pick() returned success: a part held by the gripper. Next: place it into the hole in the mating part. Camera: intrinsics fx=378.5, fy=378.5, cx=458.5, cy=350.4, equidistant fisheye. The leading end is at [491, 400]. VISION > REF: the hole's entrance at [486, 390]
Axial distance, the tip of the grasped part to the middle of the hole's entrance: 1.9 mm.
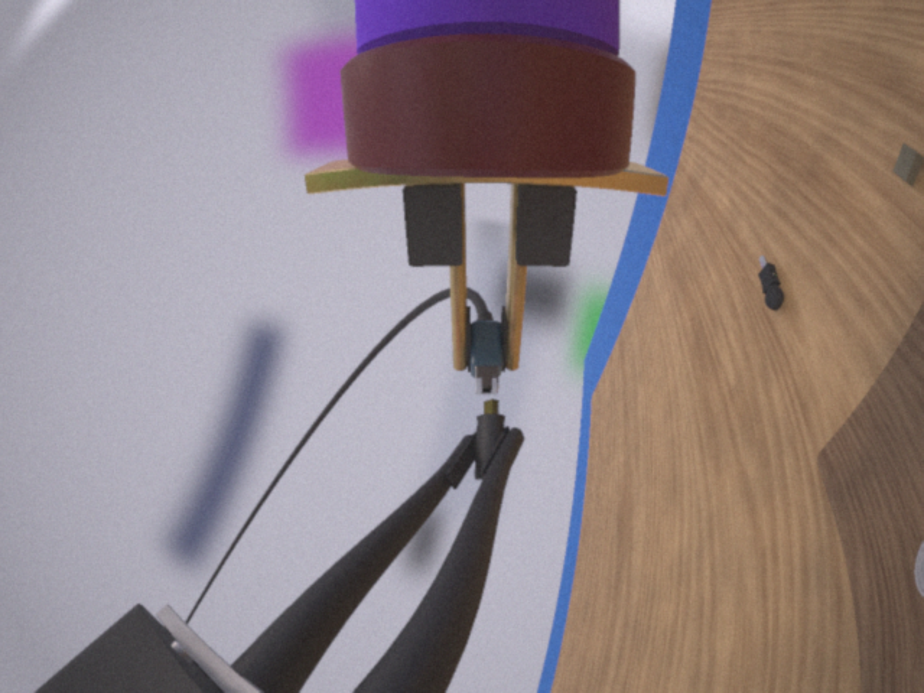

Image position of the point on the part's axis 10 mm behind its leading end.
[490, 428]

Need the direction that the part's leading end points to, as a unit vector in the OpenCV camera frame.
[0.06, -0.92, 0.40]

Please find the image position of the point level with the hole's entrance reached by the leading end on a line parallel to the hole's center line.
[491, 395]

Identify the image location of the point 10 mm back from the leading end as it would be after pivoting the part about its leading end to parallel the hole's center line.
[492, 428]

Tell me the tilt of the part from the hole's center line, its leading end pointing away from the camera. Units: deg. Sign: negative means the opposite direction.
-2

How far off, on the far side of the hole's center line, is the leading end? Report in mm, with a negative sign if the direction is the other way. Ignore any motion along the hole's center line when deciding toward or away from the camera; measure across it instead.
5

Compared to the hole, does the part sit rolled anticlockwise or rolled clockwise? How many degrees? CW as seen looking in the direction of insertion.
Hard to tell from this view: probably between 57° clockwise and 9° clockwise. A closer look or another angle would help.

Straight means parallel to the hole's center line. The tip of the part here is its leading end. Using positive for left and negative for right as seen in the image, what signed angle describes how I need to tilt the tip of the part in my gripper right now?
3°

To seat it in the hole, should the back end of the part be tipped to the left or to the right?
right

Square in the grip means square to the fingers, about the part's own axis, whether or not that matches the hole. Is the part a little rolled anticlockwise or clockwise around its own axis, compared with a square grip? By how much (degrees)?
Hard to tell from this view: somewhere between 9° clockwise and 39° anticlockwise. A closer look or another angle would help.
